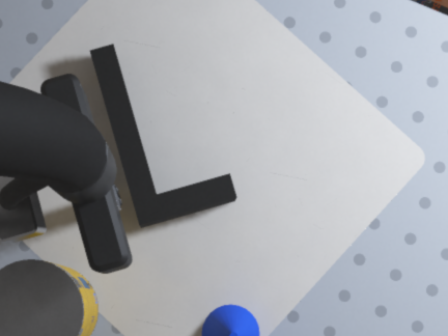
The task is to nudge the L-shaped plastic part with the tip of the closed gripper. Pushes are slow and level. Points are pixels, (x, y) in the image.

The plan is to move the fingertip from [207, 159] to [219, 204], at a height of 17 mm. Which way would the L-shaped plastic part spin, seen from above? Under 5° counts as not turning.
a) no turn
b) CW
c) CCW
b
